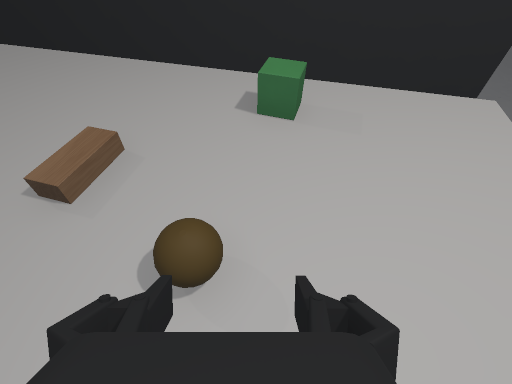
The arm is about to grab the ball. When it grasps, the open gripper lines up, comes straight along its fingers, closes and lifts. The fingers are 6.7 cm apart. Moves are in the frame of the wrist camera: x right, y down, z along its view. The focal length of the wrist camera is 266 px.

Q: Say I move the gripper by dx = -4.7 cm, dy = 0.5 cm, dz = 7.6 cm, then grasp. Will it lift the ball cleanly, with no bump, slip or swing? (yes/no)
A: yes

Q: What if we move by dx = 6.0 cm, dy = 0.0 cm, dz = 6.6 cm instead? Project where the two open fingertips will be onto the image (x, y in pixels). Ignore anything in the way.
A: (274, 262) and (358, 263)

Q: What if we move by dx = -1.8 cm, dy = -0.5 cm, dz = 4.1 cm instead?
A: (165, 265) and (260, 265)

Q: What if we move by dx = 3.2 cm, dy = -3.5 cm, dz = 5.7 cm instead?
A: (237, 219) and (325, 220)

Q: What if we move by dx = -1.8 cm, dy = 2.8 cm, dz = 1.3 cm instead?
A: (148, 334) and (261, 334)

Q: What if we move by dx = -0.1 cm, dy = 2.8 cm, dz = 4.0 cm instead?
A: (189, 313) and (285, 314)

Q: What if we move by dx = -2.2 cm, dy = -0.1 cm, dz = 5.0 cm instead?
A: (163, 267) and (254, 267)

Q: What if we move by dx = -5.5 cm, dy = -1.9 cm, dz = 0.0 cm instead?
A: (71, 260) and (194, 260)
